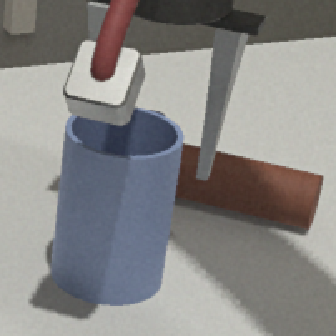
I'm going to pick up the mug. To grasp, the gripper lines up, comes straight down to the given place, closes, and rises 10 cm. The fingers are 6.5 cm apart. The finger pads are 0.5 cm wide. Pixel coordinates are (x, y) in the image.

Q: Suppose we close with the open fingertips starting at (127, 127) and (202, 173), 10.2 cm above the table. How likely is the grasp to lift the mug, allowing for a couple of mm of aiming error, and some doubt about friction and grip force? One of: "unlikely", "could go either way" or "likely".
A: could go either way
